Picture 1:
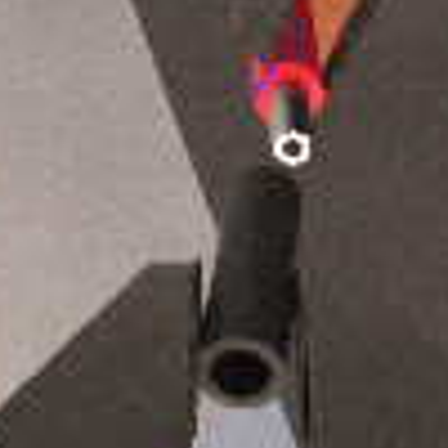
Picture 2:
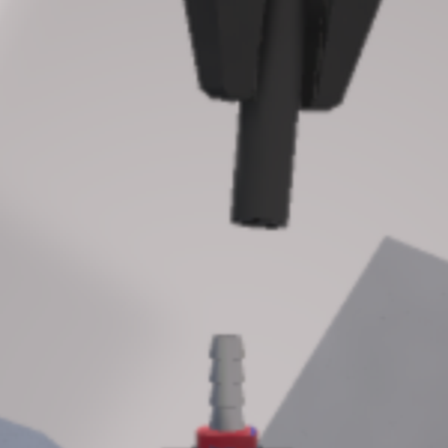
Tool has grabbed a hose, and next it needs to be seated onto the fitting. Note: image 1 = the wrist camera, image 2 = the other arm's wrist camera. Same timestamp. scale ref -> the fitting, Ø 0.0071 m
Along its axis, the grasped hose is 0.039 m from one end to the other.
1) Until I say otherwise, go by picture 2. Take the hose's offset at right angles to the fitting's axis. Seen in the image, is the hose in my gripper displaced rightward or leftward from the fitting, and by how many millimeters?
Rightward, 5.9 mm
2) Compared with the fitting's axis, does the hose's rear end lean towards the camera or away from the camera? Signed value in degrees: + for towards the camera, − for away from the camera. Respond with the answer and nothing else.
-3
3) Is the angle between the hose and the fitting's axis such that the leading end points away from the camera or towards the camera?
towards
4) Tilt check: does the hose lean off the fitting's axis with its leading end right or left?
left
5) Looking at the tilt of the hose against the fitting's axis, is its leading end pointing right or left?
left
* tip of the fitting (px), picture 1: (292, 148)
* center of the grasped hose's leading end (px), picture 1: (264, 197)
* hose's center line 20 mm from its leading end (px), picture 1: (253, 278)
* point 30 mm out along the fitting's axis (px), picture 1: (301, 254)
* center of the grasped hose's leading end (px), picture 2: (258, 224)
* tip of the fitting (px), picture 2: (226, 335)
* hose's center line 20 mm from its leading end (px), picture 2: (268, 110)
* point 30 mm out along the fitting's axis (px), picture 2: (226, 169)
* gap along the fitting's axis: 20.3 mm
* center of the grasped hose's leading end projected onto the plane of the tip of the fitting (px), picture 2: (257, 335)
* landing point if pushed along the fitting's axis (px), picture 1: (262, 130)
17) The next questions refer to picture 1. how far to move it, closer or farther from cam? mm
farther, 3.6 mm
